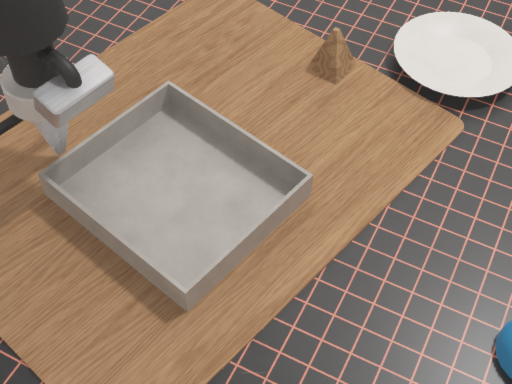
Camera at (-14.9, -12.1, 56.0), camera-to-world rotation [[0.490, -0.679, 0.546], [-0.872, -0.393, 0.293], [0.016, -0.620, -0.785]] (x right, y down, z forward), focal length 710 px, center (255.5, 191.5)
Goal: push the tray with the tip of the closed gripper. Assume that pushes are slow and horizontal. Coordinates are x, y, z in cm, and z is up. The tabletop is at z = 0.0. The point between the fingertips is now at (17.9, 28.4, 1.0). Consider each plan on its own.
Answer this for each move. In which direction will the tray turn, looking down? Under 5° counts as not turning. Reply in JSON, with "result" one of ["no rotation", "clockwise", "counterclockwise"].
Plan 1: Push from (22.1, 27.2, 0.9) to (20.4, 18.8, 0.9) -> {"result": "no rotation"}
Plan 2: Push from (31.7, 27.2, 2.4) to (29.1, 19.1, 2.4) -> {"result": "clockwise"}
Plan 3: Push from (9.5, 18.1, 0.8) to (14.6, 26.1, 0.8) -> {"result": "clockwise"}
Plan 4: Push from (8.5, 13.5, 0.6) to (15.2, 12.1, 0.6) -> {"result": "counterclockwise"}
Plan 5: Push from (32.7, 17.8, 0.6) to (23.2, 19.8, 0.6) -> {"result": "counterclockwise"}
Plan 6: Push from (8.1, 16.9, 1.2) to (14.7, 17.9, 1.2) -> {"result": "clockwise"}
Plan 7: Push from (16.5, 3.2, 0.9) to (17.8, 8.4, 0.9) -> {"result": "no rotation"}
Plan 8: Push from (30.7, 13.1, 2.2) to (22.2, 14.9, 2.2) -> {"result": "no rotation"}
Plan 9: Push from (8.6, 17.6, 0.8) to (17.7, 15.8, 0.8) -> {"result": "no rotation"}
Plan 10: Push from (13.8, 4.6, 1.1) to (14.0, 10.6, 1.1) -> {"result": "clockwise"}
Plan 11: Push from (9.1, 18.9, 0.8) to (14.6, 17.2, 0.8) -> {"result": "no rotation"}
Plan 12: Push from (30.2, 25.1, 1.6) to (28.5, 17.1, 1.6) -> {"result": "clockwise"}
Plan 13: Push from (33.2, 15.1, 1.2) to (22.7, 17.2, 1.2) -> {"result": "counterclockwise"}
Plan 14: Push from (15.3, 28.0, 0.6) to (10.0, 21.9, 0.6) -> {"result": "counterclockwise"}
